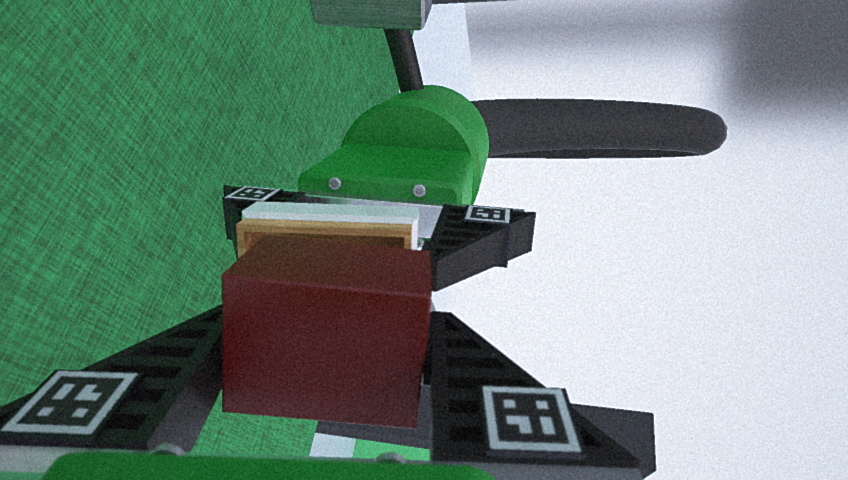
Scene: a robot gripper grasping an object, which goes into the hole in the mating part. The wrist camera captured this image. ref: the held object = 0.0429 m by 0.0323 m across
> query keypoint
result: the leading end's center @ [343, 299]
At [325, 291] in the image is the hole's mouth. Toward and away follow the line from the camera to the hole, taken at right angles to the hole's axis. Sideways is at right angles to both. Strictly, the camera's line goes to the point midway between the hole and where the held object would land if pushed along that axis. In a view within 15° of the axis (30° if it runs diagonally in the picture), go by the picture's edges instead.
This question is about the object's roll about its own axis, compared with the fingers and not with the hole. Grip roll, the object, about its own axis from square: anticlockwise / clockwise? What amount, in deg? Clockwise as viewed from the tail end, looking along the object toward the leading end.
Clockwise, 4.0 deg
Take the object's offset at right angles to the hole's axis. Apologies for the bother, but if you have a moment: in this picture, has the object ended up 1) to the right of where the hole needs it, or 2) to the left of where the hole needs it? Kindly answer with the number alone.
1
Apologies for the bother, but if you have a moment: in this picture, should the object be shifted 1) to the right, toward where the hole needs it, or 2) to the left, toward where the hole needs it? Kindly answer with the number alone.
2
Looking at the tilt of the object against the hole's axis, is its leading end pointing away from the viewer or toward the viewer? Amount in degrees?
Toward, 0.5 deg
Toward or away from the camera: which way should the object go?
Away from the camera
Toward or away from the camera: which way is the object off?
Toward the camera
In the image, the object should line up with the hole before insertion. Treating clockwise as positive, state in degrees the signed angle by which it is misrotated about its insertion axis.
+4.0°
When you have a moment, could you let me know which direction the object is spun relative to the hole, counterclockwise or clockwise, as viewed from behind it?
Clockwise
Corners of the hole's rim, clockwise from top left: [243, 231], [404, 237], [401, 347], [250, 342]
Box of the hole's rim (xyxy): [243, 231, 404, 347]
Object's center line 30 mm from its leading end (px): [323, 354]
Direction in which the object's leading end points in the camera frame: [0.00, -0.28, 0.96]
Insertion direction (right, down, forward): [0.00, -0.27, 0.96]
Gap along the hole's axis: 6.3 mm
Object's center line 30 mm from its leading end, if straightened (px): [322, 353]
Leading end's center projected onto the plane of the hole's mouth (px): [347, 291]
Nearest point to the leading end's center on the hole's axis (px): [320, 299]
